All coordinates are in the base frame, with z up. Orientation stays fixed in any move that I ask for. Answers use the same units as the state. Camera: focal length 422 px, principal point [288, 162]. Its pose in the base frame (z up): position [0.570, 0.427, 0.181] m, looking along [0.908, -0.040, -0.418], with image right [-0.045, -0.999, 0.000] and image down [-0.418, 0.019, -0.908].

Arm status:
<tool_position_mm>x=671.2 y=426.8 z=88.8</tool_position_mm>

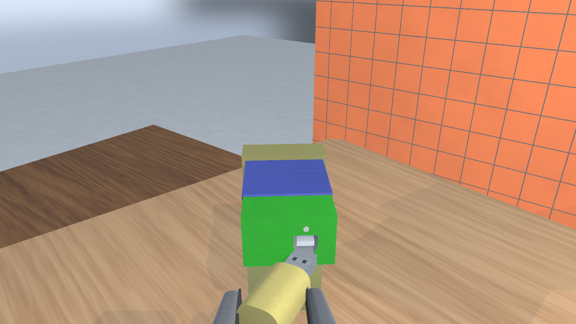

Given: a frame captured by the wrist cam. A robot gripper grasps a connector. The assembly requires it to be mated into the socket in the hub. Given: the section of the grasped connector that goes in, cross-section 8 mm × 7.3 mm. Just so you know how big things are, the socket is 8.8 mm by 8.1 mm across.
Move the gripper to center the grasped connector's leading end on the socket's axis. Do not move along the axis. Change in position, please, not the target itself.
x=0.0 y=-0.6 z=-0.3

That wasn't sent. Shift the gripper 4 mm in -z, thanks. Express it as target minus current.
x=0.0 y=0.0 z=-4.0
